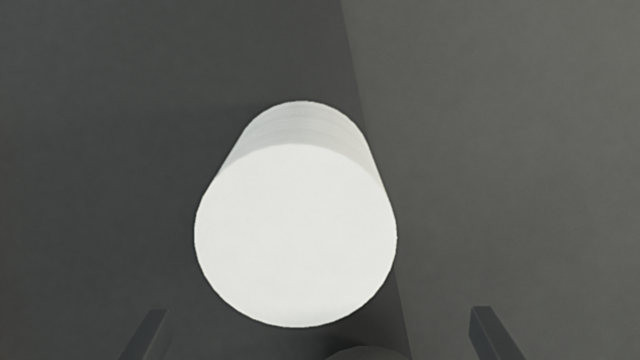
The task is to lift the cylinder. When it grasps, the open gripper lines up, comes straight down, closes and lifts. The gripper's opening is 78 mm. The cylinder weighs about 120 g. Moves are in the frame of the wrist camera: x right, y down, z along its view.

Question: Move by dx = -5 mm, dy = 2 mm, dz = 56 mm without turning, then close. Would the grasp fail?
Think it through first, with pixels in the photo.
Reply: Open fingertips: (201, 285) and (410, 282)
Their height above the table: 15 mm
Way in: clear.
Between the pads: nothing. They close 9 mm to the side of it.
Answer: Yes.
